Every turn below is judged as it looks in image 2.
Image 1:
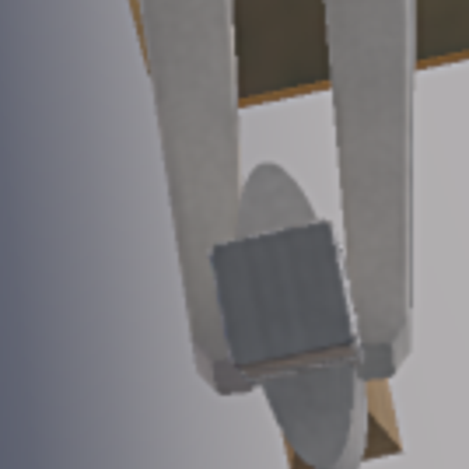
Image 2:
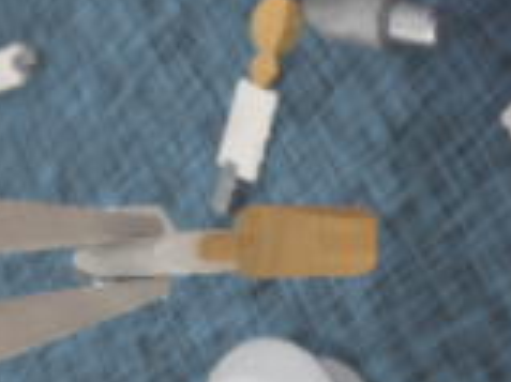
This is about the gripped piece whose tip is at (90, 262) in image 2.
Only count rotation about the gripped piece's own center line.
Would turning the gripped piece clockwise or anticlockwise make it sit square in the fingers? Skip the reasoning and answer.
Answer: anticlockwise

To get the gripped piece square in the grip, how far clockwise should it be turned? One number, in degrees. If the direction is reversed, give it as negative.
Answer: -7
